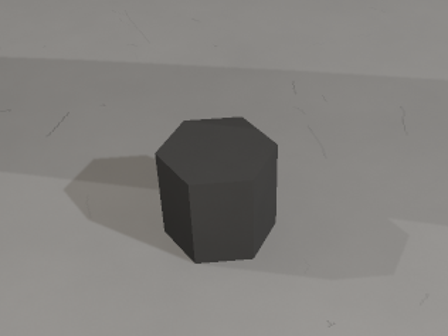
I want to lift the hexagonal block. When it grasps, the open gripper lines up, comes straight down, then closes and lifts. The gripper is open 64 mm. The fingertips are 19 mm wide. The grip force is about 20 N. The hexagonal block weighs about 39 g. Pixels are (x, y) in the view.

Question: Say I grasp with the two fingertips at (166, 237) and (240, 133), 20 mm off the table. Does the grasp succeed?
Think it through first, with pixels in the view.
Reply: Way in: clear.
The fingers overlap it by 17 mm from their tips.
Width at the pads: 42 mm
Once gripped, the pads press on it head-on.
Weight: about 39 g
Center of mass: (218, 189), 5 mm horizontally from the middle of where it's gripped
The pads can hold that.
Answer: Yes
